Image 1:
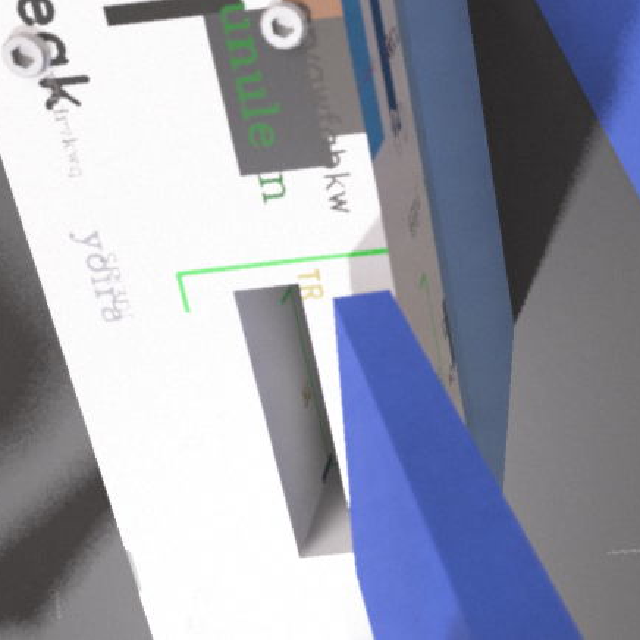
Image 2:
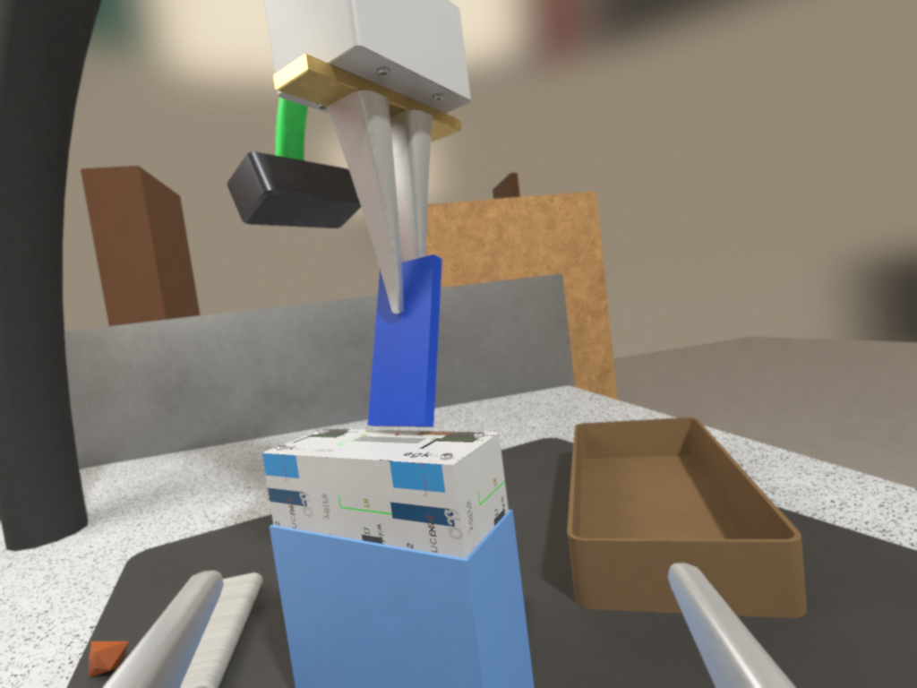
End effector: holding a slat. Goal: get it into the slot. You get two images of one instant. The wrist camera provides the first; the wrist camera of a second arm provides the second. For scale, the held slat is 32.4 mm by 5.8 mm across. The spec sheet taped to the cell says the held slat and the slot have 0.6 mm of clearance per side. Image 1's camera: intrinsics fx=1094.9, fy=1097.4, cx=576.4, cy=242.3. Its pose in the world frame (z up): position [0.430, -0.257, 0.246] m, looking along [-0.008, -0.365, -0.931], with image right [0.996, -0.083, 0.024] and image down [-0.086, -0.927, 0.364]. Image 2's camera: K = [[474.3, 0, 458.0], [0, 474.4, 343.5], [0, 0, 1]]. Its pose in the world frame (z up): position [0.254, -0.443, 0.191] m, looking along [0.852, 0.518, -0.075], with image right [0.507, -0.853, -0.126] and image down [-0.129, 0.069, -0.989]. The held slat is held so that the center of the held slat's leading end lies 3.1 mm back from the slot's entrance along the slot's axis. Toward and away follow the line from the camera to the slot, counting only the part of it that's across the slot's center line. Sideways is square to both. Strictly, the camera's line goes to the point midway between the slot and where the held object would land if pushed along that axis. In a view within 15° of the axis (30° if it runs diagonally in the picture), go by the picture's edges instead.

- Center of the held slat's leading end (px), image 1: (371, 435)
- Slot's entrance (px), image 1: (299, 428)
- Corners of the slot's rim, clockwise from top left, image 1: (232, 290), (299, 283), (359, 552), (298, 559)
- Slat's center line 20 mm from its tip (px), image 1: (411, 540)
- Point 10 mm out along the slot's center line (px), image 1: (277, 481)
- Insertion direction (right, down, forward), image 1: [-0.02, -0.36, 0.93]
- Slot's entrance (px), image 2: (388, 439)
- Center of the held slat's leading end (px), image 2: (399, 426)
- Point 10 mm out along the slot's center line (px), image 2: (384, 415)
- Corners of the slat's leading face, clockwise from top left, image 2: (367, 425), (424, 426), (433, 427), (377, 426)
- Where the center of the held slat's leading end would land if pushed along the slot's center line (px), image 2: (400, 433)
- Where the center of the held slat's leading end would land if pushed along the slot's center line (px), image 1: (375, 420)
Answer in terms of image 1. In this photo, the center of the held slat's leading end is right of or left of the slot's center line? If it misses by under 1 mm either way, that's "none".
Right
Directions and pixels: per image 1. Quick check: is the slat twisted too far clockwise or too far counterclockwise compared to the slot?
clockwise
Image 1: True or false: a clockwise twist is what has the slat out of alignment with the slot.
True
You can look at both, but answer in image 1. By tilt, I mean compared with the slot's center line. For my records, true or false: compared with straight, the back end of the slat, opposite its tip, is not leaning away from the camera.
True
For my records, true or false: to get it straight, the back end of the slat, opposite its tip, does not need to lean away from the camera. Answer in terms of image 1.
False
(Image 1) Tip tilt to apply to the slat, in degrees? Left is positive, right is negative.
-16.8°
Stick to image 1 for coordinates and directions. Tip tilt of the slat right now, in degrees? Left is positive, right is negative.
+16.8°
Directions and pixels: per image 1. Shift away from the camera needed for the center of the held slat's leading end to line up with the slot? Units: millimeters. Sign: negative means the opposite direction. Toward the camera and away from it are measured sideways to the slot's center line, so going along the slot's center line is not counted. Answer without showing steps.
3.7
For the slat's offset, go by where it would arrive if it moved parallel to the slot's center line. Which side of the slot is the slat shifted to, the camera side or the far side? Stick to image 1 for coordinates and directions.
The camera side, 3.7 mm.
